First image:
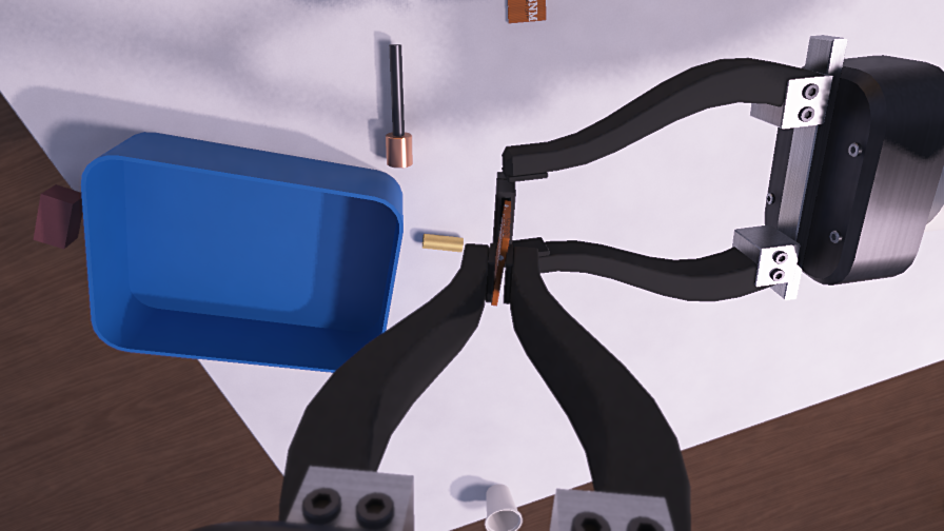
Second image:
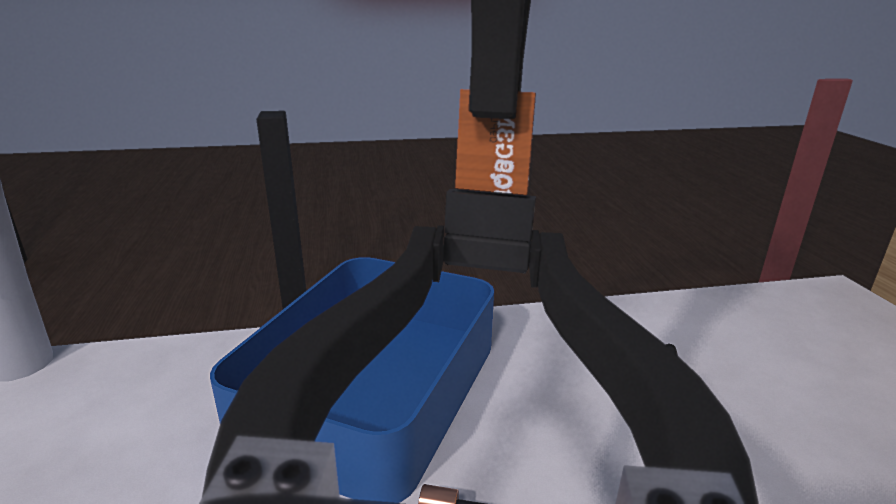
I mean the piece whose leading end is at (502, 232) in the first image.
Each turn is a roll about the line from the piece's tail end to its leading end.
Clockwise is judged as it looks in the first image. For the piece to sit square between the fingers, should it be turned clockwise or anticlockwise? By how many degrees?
Anticlockwise, 5°
